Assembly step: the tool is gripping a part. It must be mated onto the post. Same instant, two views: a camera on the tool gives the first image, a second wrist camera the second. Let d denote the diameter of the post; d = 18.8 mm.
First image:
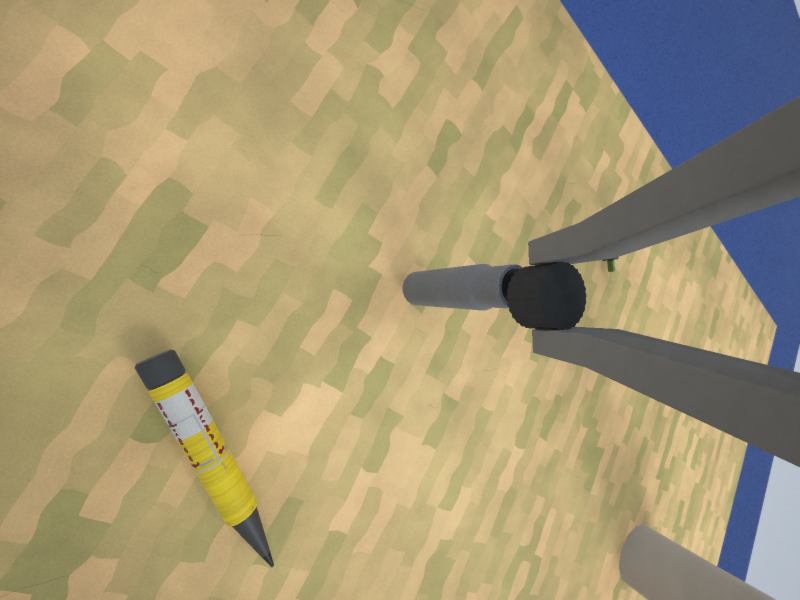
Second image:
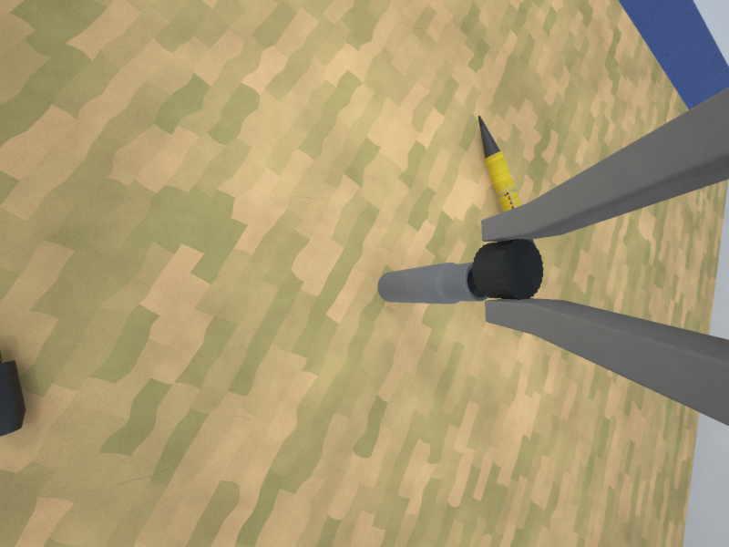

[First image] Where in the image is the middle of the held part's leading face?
[530, 297]
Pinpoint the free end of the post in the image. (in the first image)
[515, 286]
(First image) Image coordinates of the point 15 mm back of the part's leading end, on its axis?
[563, 295]
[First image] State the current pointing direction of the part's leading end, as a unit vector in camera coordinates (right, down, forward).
[-0.43, 0.02, 0.90]
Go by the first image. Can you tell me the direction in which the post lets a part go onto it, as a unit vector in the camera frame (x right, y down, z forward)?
[-0.44, -0.03, 0.90]
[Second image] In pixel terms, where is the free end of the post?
[479, 281]
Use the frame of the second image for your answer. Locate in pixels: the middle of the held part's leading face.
[492, 270]
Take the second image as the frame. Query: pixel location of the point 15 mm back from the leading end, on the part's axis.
[523, 269]
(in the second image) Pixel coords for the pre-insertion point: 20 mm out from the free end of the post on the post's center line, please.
[517, 278]
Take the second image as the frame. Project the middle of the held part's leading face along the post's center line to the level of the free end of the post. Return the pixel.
[479, 271]
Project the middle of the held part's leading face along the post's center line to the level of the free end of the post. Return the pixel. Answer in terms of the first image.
[515, 297]
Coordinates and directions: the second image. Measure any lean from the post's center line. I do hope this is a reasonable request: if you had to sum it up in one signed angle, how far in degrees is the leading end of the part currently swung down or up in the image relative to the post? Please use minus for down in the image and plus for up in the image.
+3°
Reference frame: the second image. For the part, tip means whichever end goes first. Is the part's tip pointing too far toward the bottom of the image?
No
